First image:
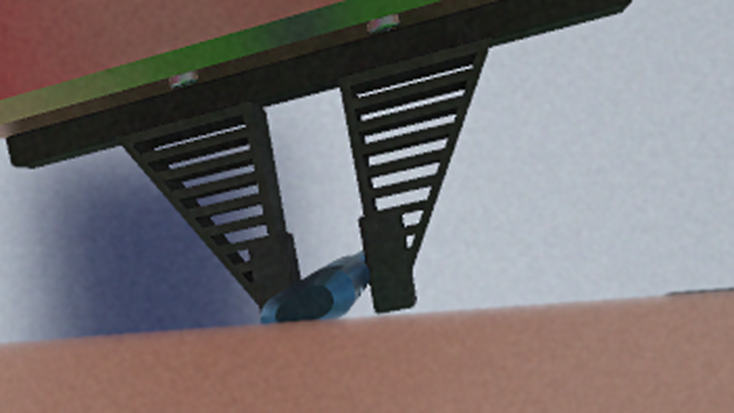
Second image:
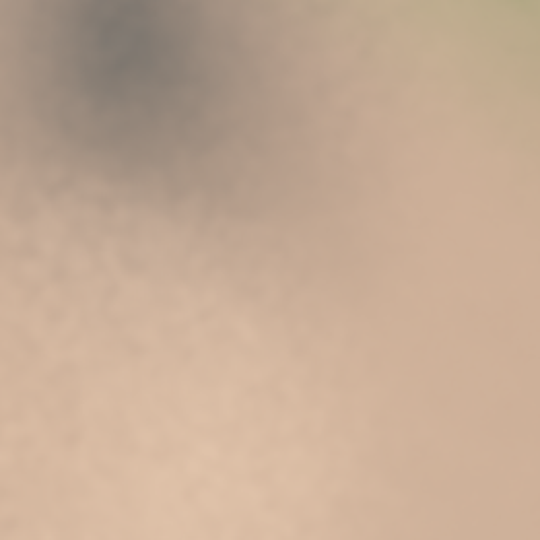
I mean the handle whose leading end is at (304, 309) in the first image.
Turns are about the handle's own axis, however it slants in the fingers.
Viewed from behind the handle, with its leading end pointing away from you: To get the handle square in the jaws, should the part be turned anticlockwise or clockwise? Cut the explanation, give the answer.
Anticlockwise
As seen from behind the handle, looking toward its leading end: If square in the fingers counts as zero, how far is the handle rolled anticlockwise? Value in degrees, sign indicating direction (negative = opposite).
-19.4
